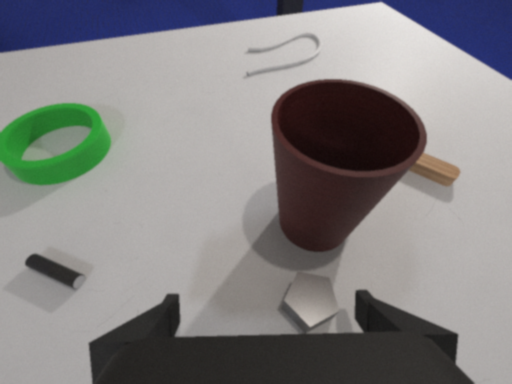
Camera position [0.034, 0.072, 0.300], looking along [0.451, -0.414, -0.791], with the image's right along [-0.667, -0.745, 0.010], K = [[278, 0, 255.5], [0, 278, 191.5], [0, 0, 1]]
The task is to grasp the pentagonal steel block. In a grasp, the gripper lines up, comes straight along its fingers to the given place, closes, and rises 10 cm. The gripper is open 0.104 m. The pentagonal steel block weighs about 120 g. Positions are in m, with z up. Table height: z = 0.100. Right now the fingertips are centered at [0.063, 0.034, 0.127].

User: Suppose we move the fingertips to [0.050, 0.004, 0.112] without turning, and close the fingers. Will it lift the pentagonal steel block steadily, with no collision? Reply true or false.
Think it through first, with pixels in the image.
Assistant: Open fingertips: [234, 298] and [391, 294]
Their height above the table: 0.012 m
Way in: clear.
The fingers overlap it by 0.018 m from their tips.
Width at the pads: 0.033 m
Once gripped, the pads press on it head-on.
Weight: about 120 g
Center of mass: [309, 301]
The pads can hold that.
Answer: true

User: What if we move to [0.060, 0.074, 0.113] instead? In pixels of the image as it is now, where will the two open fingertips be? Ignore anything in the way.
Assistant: [127, 367] and [310, 363]

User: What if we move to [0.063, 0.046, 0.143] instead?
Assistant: [154, 315] and [349, 311]
